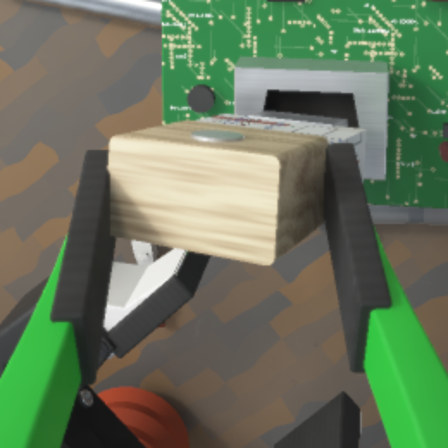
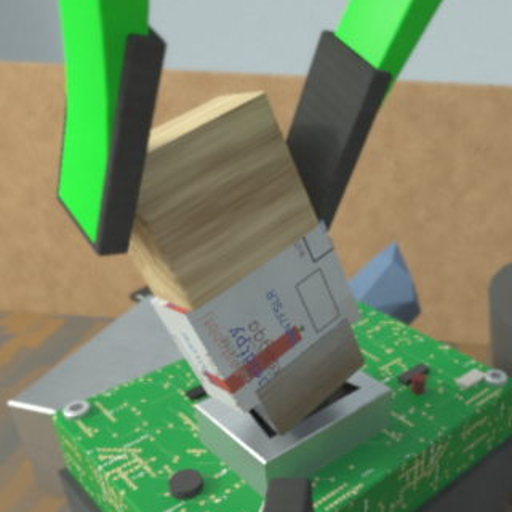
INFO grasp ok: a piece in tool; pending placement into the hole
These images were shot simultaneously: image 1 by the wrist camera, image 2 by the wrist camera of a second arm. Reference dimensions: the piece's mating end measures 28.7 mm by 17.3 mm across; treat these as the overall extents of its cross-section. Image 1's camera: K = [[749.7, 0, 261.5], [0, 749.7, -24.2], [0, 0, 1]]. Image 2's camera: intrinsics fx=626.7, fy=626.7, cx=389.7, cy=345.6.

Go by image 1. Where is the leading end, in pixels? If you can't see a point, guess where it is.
(305, 147)

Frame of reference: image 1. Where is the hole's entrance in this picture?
(309, 124)

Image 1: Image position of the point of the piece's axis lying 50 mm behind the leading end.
(227, 180)

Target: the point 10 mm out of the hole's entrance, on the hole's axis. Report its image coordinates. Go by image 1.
(307, 137)

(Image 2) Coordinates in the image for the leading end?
(304, 390)

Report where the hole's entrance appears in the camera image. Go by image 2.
(295, 396)

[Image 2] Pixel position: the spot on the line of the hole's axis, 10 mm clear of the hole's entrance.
(293, 363)

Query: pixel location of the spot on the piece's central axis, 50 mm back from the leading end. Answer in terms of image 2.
(213, 209)

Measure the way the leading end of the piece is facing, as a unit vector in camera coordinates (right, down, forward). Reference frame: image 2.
[0.30, 0.78, 0.54]

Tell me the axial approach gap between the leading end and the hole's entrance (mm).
5 mm

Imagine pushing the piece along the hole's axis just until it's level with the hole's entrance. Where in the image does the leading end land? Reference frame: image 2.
(305, 405)

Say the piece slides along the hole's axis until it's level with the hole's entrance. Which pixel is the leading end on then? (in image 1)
(307, 141)

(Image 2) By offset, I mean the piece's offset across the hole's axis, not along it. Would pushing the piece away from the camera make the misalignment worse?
No

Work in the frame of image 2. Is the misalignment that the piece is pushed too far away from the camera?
No

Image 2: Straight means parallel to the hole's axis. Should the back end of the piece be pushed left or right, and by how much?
Right, 19°

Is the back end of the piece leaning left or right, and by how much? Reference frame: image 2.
Left, 19°

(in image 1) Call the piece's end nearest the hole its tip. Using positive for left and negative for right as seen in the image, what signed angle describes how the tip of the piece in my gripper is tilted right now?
-17°

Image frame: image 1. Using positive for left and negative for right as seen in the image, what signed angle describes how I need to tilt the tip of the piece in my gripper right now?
17°
